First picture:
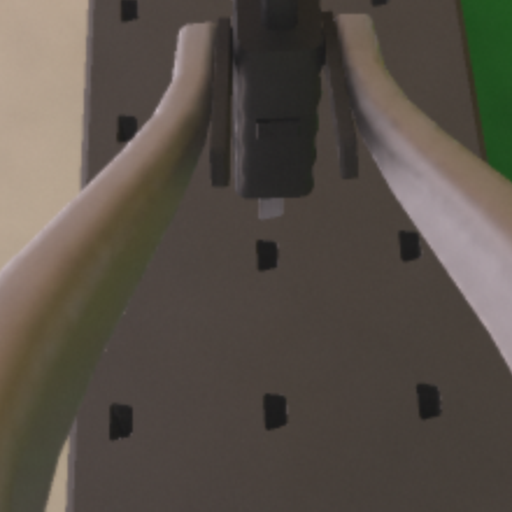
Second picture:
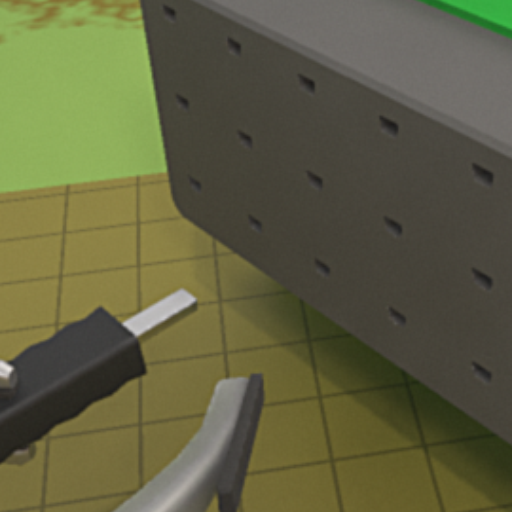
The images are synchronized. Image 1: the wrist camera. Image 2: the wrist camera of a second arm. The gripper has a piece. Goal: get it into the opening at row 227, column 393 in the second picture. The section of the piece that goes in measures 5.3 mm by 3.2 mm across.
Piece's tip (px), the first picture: [270, 202]
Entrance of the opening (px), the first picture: [267, 254]
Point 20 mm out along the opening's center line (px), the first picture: [262, 200]
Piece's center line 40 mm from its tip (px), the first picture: [276, 49]
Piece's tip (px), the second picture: [190, 299]
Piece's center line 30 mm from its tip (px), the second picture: [57, 378]
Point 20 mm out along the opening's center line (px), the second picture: [319, 268]
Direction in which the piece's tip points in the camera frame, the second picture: [0.73, -0.44, 0.52]
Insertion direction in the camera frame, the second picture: [0.73, -0.39, 0.56]
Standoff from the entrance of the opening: 43.3 mm
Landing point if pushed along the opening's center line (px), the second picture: [355, 211]
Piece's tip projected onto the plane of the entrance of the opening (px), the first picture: [280, 323]
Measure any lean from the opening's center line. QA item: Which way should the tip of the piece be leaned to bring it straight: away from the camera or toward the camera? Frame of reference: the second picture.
The tip should be leaned 2° away from the camera.
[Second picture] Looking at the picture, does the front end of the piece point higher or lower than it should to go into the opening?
higher
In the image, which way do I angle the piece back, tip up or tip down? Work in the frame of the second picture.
Tip down
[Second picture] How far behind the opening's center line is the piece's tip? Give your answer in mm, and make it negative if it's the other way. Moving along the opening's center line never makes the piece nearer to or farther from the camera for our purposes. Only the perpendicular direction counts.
9.9
